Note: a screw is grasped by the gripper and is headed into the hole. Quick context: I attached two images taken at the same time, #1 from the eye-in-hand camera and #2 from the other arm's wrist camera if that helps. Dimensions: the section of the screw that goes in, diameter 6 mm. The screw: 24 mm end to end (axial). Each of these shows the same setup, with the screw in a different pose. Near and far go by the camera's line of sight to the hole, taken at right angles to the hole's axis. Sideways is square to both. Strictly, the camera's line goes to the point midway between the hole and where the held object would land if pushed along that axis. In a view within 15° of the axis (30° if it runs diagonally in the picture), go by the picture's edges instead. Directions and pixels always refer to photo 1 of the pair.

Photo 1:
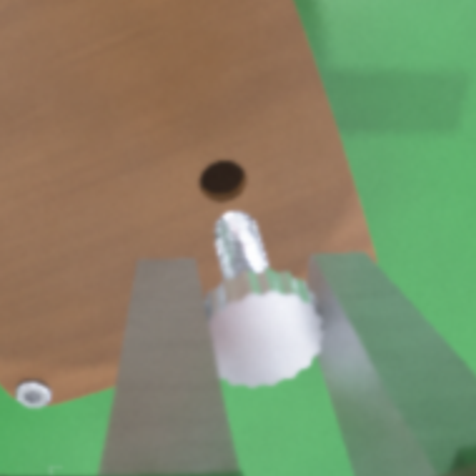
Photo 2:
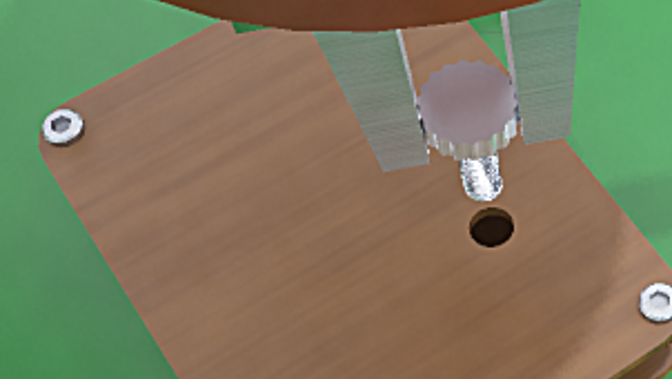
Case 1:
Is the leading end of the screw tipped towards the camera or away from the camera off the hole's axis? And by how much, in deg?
0°
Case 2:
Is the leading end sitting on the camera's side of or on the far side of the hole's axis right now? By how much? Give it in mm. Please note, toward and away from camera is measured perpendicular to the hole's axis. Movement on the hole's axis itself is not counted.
0.0 mm
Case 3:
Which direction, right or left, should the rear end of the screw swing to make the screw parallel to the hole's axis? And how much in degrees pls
0°
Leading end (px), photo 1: (234, 228)
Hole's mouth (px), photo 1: (222, 181)
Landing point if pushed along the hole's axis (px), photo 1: (222, 181)
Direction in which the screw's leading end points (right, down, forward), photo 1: [-0.01, -0.49, 0.87]

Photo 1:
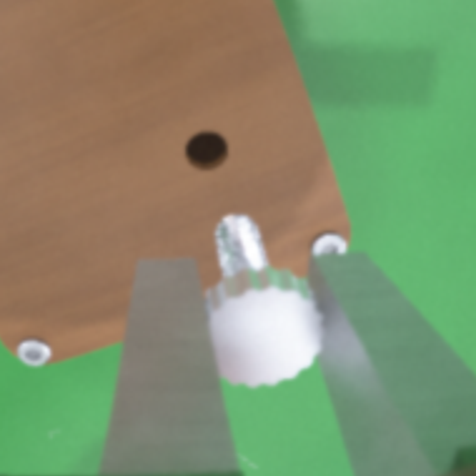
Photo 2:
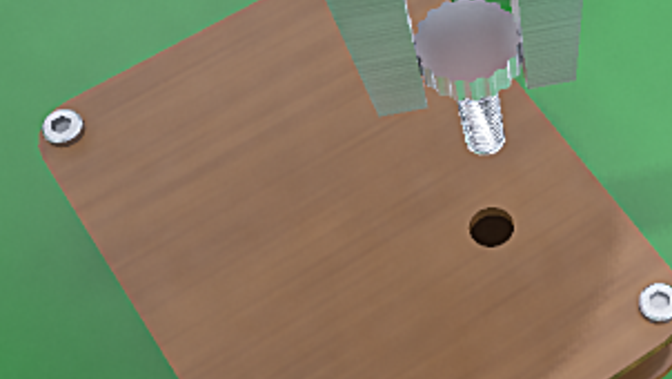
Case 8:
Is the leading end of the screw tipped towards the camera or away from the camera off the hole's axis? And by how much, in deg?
Away, 2°
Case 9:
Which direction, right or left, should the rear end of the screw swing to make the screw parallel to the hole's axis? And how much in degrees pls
Left, 1°
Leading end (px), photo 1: (236, 232)
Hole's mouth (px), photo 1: (206, 150)
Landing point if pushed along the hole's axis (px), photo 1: (216, 149)
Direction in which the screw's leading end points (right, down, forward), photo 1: [0.00, -0.46, 0.89]

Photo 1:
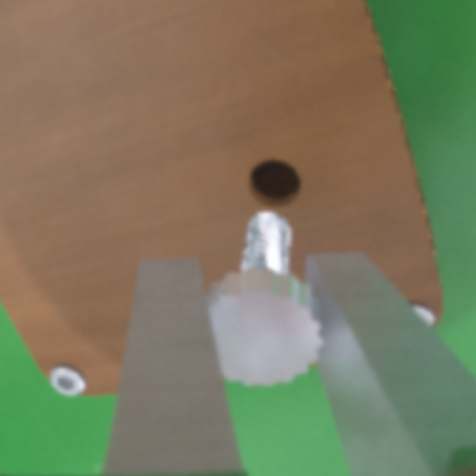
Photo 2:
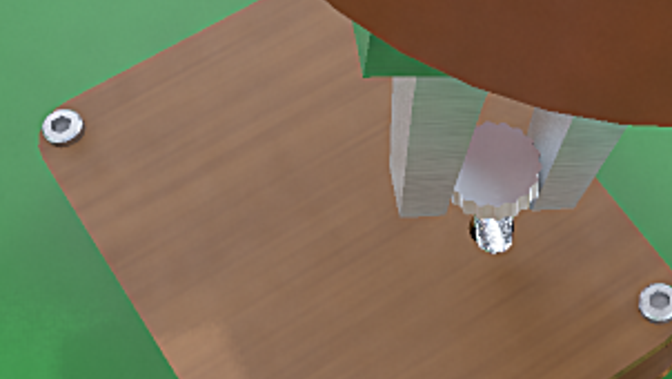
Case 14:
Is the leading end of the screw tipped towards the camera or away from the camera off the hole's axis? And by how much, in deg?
Towards, 1°
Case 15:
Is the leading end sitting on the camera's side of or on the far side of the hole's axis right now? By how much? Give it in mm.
Far side, 4.7 mm
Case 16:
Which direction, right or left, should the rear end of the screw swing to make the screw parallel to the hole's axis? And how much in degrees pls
Left, 4°
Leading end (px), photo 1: (268, 229)
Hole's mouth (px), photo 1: (274, 183)
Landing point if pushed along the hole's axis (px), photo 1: (272, 212)
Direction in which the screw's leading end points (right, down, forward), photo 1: [0.20, -0.48, 0.85]

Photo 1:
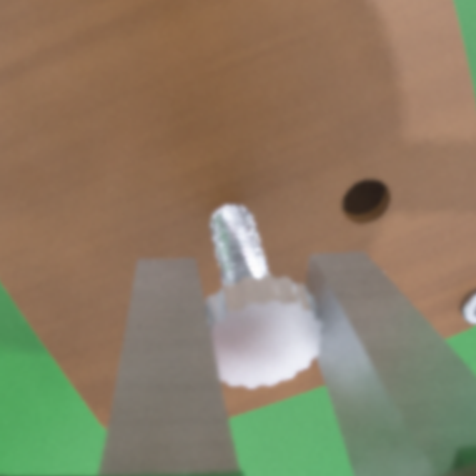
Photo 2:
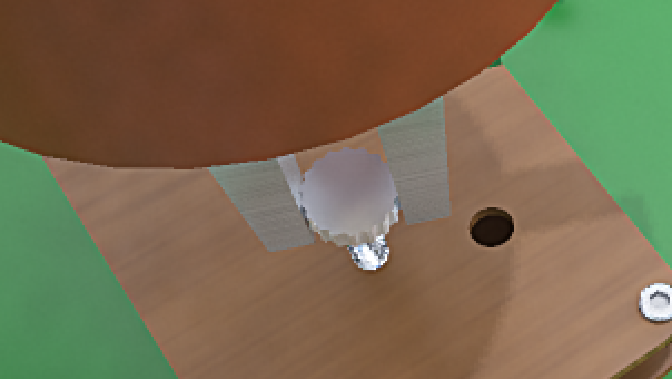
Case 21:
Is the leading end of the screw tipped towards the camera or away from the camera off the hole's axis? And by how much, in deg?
Towards, 5°
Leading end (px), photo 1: (230, 221)
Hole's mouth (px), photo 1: (366, 201)
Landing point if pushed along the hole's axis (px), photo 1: (229, 214)
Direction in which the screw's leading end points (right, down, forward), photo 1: [-0.05, -0.56, 0.82]
